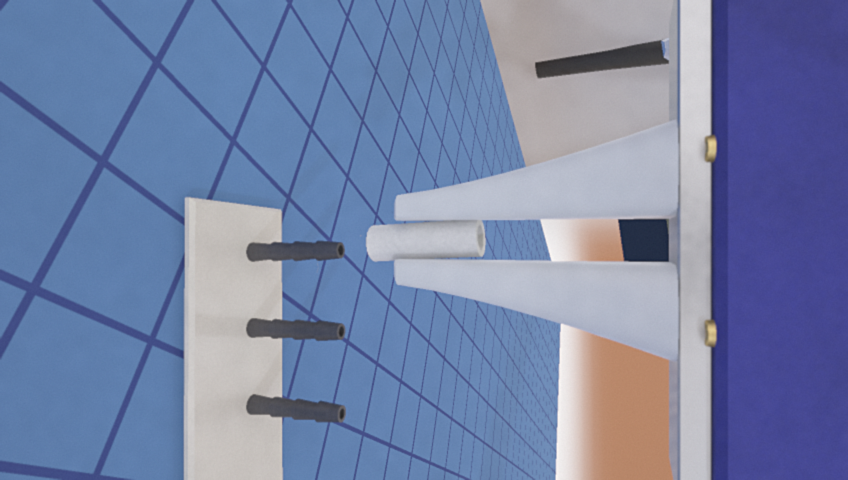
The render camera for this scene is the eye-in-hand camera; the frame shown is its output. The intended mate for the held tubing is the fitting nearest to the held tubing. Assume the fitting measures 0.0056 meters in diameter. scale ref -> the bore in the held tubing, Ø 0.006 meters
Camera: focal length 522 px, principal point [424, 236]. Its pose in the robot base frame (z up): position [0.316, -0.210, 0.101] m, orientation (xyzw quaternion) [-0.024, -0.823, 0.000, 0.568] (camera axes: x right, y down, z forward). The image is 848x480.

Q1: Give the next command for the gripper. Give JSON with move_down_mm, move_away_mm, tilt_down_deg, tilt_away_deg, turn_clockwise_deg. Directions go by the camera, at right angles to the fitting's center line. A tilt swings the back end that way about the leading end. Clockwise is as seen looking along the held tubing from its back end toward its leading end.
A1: {"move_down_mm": 1.6, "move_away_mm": -0.3, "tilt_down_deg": 2, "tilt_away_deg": 0, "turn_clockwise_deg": 0}
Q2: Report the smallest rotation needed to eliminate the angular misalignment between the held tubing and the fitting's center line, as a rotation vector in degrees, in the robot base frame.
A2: [-2, 0, 0]
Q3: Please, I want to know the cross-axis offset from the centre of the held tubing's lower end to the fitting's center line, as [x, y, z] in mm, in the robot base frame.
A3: [0.3, 1.6, 0.0]
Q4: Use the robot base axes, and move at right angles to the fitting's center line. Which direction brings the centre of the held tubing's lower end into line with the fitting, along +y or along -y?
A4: +y
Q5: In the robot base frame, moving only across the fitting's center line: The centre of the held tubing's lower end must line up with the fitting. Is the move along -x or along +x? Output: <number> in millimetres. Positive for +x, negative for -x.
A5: +0.3
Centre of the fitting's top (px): [340, 250]
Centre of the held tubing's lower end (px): [373, 243]
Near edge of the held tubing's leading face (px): [365, 243]
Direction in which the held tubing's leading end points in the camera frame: [-0.94, 0.06, 0.35]
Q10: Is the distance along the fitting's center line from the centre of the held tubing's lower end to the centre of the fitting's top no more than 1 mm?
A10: No
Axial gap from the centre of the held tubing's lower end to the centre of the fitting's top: 9.5 mm
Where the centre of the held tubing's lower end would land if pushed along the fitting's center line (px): [341, 244]
